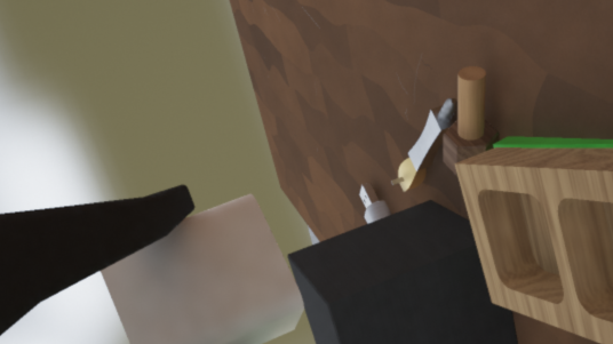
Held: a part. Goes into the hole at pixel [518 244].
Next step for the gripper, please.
Roll the part 28.8° clockwise, as seen from its back end. Move the part 19.3 mm down in the image and 5.9 mm away from the camera. Then push it straight in.
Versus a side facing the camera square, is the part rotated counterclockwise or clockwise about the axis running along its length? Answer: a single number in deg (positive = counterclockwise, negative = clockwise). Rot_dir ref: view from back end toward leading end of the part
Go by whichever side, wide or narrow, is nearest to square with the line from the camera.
14.6
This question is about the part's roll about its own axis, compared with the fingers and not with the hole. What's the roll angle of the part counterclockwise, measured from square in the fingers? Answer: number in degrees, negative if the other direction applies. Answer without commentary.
28.8
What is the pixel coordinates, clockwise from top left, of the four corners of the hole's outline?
[474, 188], [541, 195], [567, 307], [500, 285]
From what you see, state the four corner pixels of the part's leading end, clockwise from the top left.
[250, 187], [306, 304], [292, 333], [245, 232]
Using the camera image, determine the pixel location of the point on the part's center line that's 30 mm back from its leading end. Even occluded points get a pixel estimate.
[147, 316]
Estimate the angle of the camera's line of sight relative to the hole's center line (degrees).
60.2°
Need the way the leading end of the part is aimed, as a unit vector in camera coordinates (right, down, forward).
[0.88, -0.37, 0.28]
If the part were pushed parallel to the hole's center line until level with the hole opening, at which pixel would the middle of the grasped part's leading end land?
[499, 172]
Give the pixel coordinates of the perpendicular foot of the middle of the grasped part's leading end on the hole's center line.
[300, 342]
